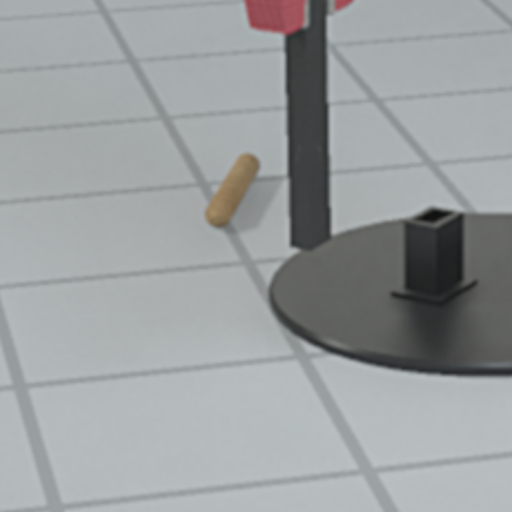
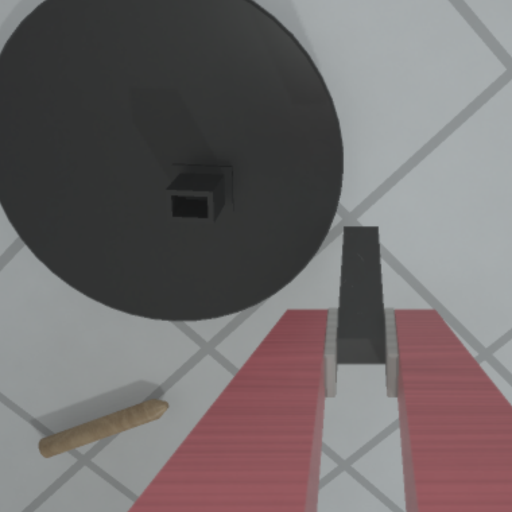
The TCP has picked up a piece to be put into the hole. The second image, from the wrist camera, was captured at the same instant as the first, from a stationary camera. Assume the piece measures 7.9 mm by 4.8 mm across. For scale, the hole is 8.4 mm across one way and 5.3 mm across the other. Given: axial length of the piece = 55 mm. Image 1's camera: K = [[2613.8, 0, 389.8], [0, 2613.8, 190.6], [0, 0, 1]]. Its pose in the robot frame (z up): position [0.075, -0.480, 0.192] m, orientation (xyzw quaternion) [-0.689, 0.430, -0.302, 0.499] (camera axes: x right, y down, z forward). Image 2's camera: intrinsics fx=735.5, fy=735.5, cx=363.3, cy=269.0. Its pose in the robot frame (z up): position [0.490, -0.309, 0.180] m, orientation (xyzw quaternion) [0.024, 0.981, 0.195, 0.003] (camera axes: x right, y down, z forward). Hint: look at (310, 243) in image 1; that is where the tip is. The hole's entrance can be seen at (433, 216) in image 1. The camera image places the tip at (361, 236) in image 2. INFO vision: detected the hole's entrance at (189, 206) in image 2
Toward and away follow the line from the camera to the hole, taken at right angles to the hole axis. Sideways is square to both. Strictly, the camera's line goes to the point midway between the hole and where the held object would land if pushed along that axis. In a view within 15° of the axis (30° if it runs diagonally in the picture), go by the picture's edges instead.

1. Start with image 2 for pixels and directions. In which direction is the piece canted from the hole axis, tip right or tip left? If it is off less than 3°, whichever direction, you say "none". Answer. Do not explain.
none
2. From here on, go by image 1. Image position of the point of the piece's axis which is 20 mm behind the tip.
(308, 144)
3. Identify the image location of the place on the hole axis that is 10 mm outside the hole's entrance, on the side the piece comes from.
(433, 170)
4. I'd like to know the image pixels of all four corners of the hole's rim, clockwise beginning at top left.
(412, 219), (433, 208), (455, 212), (434, 224)
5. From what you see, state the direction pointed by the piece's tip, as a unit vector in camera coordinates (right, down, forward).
[0.01, 0.95, 0.32]
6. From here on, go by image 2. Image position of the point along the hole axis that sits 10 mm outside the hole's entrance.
(180, 220)
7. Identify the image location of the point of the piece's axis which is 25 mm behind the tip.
(361, 279)
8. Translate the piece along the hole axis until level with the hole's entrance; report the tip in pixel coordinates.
(361, 227)
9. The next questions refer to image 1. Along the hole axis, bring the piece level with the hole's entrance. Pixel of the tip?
(311, 272)
